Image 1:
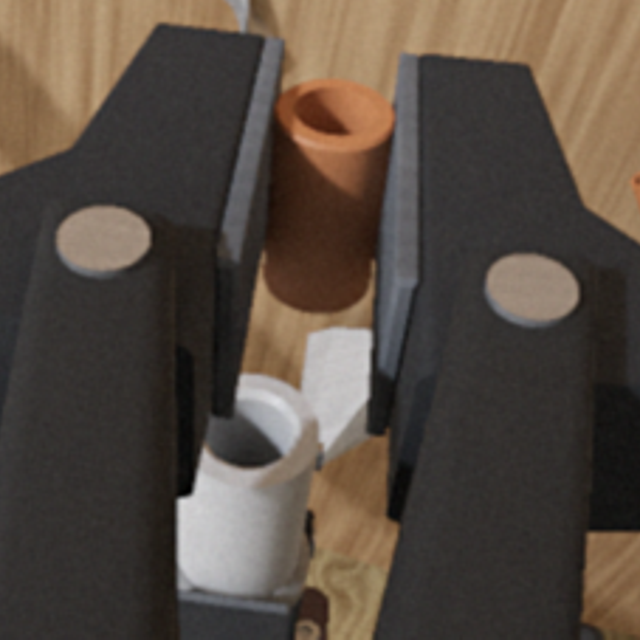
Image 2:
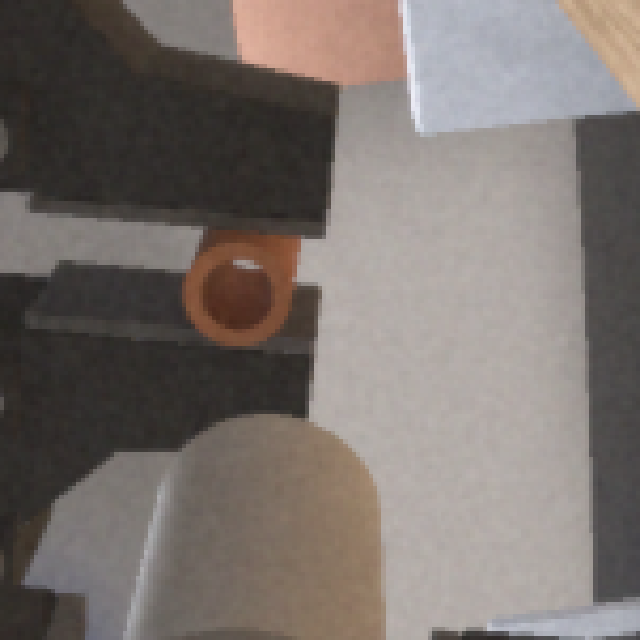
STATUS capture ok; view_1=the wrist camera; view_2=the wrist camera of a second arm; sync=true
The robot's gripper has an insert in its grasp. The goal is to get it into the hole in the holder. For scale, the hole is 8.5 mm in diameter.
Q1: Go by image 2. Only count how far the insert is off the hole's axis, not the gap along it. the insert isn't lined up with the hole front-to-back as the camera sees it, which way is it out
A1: forward, toward the camera
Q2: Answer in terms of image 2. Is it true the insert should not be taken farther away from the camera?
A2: No
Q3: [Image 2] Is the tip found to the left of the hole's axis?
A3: Yes
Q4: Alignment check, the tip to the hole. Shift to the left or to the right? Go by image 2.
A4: Right
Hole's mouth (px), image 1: (248, 429)
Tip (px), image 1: (316, 275)
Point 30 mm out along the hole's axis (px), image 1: (271, 200)
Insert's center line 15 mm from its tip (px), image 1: (335, 113)
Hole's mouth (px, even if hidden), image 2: (268, 517)
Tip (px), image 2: (237, 295)
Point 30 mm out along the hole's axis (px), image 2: (286, 334)
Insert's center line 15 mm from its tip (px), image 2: (253, 237)
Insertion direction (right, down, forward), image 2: [-0.06, 0.43, -0.90]
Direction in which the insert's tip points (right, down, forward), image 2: [-0.08, 0.41, -0.91]
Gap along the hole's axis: 0.027 m
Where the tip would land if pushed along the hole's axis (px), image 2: (208, 449)
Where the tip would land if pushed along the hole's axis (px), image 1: (288, 467)
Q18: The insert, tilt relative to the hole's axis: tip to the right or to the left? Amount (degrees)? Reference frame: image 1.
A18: Right, 1 degree
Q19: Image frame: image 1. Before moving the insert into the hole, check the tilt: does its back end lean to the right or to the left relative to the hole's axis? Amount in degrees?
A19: Left, 1 degree
